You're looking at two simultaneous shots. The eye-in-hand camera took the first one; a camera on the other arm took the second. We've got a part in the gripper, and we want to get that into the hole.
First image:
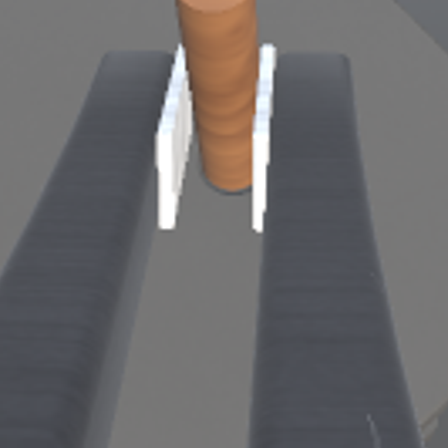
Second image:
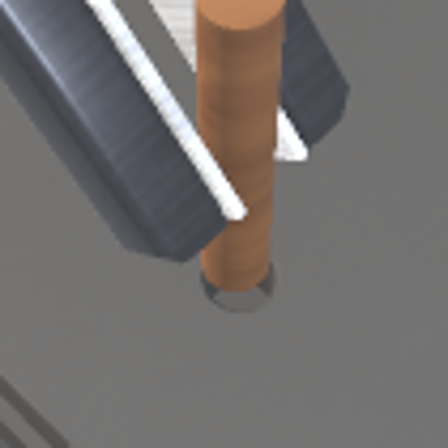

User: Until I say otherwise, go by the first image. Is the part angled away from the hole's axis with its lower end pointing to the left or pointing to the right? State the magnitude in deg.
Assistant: 0 deg
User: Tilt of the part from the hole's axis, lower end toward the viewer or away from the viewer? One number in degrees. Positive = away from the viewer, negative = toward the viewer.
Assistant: -1
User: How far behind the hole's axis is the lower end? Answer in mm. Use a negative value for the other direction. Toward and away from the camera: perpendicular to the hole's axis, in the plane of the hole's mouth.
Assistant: -0.7
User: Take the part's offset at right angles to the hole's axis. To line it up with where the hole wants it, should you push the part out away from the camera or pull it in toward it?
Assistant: Push out
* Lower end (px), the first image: x=233, y=159
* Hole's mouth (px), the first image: x=233, y=160
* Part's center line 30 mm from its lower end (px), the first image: x=218, y=29
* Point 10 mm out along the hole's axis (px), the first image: x=229, y=125
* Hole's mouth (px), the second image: x=241, y=276
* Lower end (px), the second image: x=235, y=261
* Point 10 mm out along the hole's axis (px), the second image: x=241, y=222
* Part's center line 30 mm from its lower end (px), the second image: x=238, y=73
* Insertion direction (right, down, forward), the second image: [0.03, 0.42, 0.91]
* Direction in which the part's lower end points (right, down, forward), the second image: [0.02, 0.40, 0.92]
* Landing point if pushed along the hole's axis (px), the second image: x=235, y=272
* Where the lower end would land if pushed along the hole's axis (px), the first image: x=233, y=166
